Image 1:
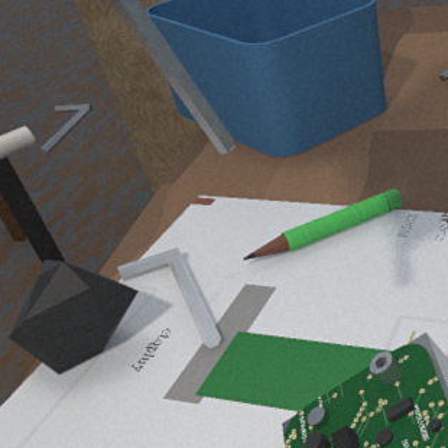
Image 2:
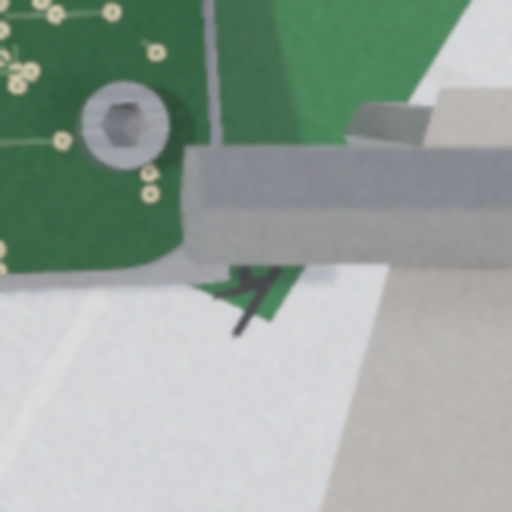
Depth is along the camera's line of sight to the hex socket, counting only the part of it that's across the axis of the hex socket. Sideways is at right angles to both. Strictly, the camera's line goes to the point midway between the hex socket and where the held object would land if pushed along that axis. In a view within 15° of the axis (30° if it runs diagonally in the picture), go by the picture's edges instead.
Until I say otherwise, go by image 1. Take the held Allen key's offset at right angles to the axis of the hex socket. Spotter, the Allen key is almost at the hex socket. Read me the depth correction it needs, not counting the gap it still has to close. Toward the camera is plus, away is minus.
+3 mm

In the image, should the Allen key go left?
Yes

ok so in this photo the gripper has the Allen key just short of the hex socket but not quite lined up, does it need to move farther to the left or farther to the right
farther to the left

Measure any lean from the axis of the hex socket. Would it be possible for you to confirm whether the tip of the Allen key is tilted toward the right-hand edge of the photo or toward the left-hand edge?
It is tilted toward the left-hand edge.

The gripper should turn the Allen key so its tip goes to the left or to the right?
So the tip goes to the right.

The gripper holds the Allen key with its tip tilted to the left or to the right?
The tip is tilted to the left.
